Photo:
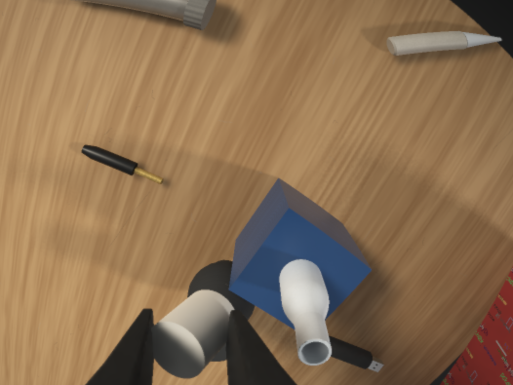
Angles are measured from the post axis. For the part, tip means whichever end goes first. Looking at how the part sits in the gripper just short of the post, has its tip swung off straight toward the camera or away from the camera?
Its tip has swung 6° away from the camera.
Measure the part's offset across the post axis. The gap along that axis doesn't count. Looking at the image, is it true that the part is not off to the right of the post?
Yes
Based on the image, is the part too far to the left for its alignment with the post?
Yes
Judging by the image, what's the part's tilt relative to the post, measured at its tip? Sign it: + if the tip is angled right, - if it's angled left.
20°
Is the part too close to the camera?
Yes.
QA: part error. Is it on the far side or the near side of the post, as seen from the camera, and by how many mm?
Near side, 17.6 mm
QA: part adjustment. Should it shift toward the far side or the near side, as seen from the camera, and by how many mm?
Far side, 17.6 mm
